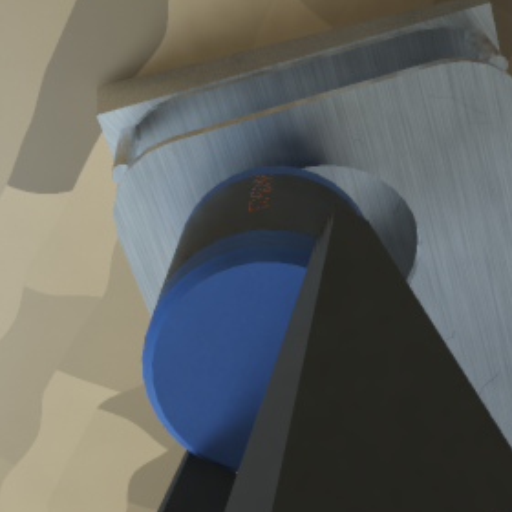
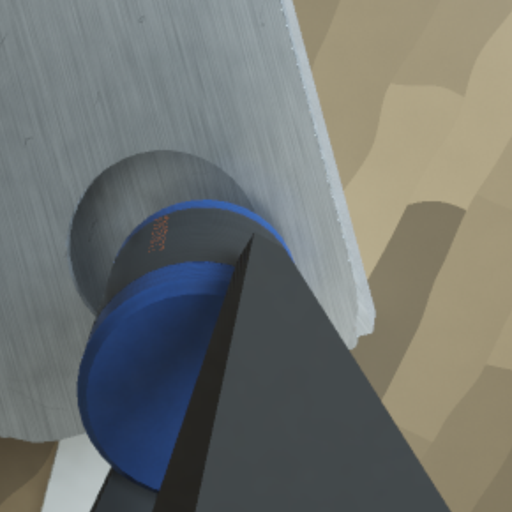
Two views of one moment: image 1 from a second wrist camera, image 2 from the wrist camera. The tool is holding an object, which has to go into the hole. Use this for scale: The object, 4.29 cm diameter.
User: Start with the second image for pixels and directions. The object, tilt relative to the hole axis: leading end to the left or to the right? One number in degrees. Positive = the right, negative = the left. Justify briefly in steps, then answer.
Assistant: Leading end at (204, 286)
30 mm back along its center line: (201, 345)
If it were straight, that would be at (186, 319)
The difference has a component of 14.4 px to the right
At about 5.05 px/mm, that's 14.4 / 5.05 = 2.9 mm
Its tail end leans asin(2.9 / 30) = 6° that way, so its leading end points to the left
Answer: -6
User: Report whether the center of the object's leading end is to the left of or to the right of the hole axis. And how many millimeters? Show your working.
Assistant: Leading end at (204, 286), hole at (164, 248)
Gap along the axis ≈ 10.0 mm
Pushed straight in, it lands at (209, 277)
Its miss has a component of 45.5 px to the right
Scale that way ≈ 4.13 px/mm
Offset = 45.5 / 4.13 = 11.0 mm
Answer: Right, 11.0 mm
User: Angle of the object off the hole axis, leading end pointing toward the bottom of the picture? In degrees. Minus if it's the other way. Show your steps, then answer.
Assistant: Leading end at (204, 286)
30 mm back along its center line: (201, 345)
If it were straight, that would be at (186, 319)
The difference has a component of 26.2 px toward the bottom of the picture
At about 5.02 px/mm, that's 26.2 / 5.02 = 5.2 mm
Its tail end leans asin(5.2 / 30) = 10° that way, so its leading end points toward the top of the picture
Answer: -10
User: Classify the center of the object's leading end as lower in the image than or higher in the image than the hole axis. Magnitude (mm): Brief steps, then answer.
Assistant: Leading end at (204, 286), hole at (164, 248)
Gap along the axis ≈ 10.0 mm
Pushed straight in, it lands at (209, 277)
Its miss has a component of 28.8 px toward the bottom of the picture
Scale that way ≈ 4.13 px/mm
Offset = 28.8 / 4.13 = 7.0 mm
Answer: Lower, 7.0 mm
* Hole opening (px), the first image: (321, 255)
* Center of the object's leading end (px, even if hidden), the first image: (277, 256)
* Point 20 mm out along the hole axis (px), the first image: (331, 305)
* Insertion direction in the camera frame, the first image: [-0.15, -0.38, 0.91]
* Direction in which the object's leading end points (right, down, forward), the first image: [-0.06, -0.21, 0.98]
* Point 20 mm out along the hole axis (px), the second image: (149, 264)
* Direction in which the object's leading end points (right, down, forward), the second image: [-0.06, -0.21, 0.98]
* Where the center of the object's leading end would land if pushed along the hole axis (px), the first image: (274, 232)
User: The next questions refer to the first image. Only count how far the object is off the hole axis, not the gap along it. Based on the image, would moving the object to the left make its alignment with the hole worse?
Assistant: Yes
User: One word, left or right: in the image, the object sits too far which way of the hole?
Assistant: left
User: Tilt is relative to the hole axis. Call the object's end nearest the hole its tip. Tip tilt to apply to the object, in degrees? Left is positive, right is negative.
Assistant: +4°
